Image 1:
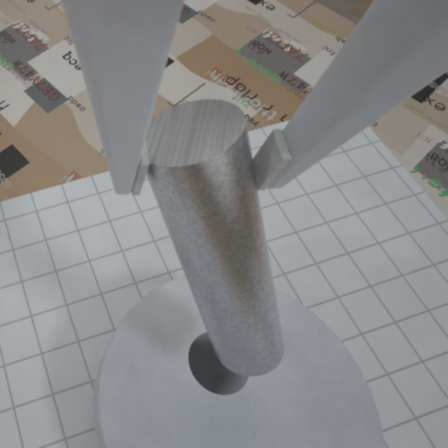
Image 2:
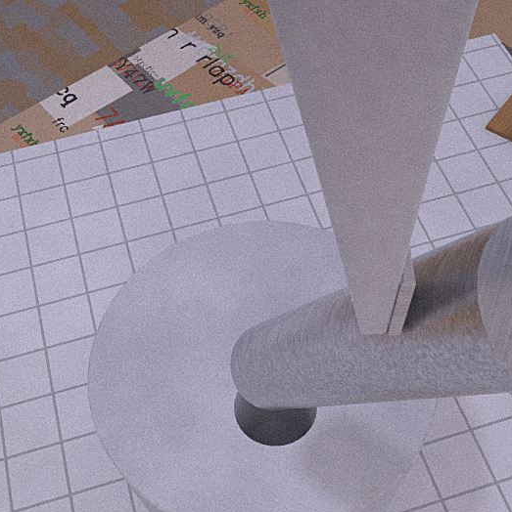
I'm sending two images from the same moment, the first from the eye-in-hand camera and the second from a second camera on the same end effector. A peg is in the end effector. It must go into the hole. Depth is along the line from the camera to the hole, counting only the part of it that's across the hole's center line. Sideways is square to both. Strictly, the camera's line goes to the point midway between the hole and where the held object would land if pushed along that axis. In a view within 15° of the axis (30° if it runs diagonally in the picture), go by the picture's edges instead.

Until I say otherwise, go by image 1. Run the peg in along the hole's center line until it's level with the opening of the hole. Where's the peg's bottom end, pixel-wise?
[218, 356]

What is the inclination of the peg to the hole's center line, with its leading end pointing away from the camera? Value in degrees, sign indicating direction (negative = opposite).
16

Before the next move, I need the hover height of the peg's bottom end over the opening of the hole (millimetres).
38.3

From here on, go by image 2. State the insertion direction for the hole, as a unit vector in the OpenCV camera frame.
[0.03, 0.47, 0.88]

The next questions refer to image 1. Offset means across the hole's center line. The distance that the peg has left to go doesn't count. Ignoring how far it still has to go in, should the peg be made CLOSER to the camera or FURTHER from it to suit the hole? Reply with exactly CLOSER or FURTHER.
CLOSER

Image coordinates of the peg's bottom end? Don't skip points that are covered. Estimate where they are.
[247, 344]

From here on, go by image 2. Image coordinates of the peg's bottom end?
[272, 365]

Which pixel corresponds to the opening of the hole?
[275, 406]

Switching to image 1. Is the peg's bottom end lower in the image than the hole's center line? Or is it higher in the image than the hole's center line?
higher

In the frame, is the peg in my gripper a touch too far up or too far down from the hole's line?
up

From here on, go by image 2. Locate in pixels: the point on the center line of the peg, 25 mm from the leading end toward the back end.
[306, 357]

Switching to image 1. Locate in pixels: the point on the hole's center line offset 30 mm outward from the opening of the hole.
[240, 353]

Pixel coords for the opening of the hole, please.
[218, 362]

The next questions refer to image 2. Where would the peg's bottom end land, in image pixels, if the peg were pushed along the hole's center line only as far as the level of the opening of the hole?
[274, 413]

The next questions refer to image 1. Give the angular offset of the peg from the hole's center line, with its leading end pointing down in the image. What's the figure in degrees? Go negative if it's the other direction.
26

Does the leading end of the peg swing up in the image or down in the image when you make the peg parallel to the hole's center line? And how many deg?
26° up
